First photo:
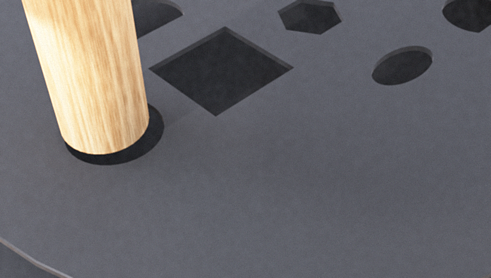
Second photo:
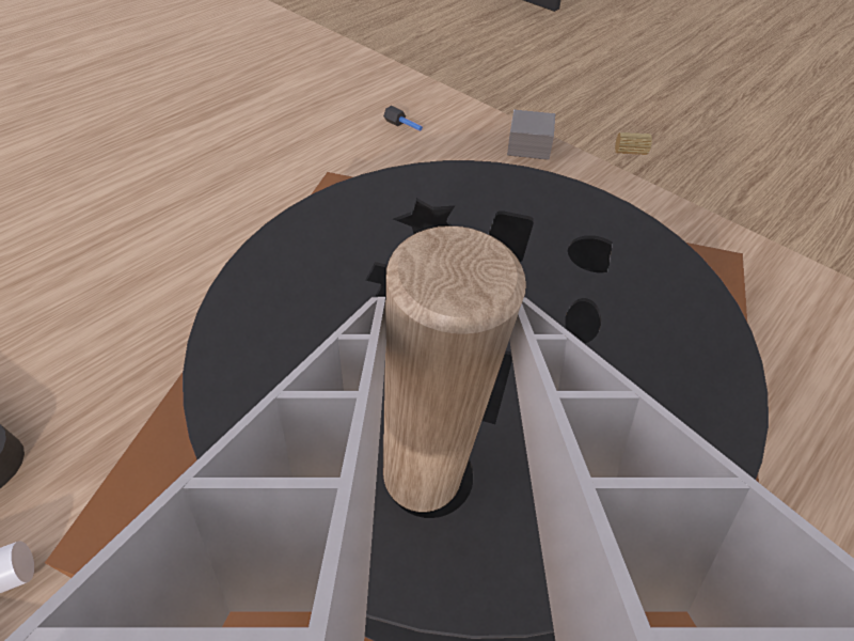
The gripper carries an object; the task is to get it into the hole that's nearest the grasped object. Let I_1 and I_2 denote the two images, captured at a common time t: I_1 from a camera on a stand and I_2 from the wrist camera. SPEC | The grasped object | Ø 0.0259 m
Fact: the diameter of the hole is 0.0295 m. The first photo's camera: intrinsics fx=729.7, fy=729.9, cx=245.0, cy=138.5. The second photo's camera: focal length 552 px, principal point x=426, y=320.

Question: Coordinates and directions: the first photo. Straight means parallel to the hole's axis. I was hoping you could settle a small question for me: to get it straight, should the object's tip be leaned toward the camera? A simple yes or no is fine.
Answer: Yes

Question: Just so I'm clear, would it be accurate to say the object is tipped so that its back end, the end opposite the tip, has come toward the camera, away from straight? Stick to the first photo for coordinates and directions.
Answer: Yes

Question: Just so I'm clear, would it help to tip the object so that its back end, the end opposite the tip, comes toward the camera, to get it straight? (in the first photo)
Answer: No

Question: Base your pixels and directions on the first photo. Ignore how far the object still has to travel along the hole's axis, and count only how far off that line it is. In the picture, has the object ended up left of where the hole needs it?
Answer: Yes

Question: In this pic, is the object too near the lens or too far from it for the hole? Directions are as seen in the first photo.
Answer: Too far
